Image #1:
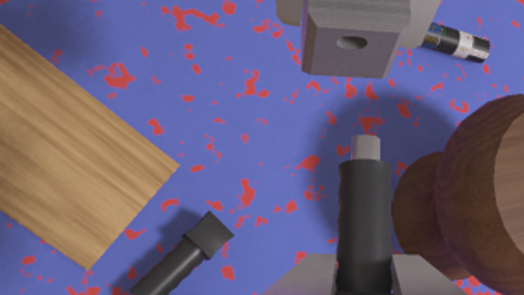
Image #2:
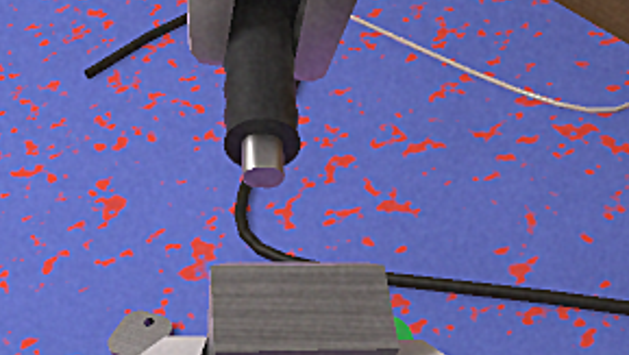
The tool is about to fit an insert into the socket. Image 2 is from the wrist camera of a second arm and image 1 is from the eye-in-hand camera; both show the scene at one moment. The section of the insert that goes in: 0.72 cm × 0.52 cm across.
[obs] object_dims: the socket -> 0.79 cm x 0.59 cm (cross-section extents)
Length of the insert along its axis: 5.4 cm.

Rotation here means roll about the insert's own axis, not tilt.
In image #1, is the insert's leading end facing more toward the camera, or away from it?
away
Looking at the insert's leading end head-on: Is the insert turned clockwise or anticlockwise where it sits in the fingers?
anticlockwise
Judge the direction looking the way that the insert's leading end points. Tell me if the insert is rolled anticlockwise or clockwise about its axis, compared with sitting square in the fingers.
clockwise
